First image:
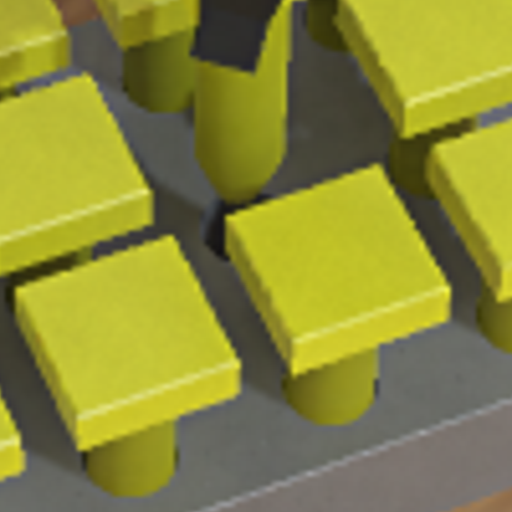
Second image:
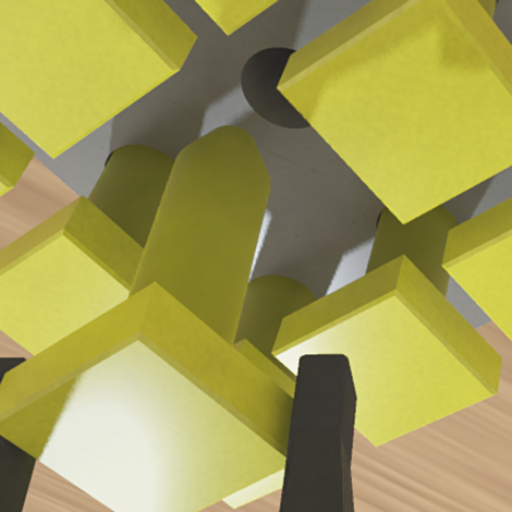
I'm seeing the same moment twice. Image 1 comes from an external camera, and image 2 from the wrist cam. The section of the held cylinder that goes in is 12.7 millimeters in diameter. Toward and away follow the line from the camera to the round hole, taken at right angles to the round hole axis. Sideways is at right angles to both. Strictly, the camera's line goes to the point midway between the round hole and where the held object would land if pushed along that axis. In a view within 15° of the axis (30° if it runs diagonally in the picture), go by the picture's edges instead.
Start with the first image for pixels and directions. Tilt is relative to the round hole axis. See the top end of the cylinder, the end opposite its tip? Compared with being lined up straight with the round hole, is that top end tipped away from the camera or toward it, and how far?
Away from the camera, 4.9 degrees.

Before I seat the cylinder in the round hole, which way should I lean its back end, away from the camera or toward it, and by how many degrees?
Toward the camera, by 4.9 degrees.

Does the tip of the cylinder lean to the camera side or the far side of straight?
It leans to the camera side, by 4.9°.

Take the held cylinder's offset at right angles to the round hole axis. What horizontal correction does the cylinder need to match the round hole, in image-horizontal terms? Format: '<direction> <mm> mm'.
right 1 mm

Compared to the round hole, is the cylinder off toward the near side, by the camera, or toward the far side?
Toward the near side, 4 mm.

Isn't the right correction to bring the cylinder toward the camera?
No

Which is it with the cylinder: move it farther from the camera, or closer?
Move it farther from the camera, 4 mm.
